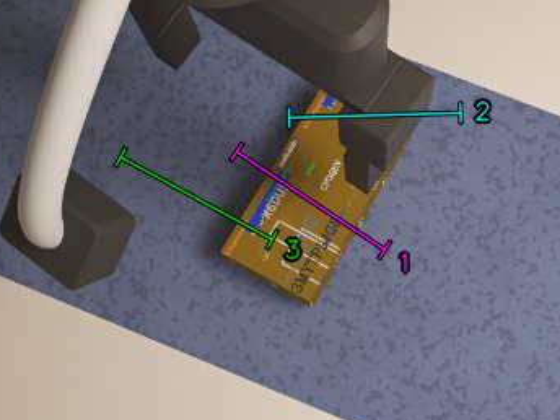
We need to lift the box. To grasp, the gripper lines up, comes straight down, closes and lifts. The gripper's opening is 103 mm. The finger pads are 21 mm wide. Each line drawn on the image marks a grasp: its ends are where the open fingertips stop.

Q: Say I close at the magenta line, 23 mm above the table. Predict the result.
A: It's held firmly, and lifts cleanly.
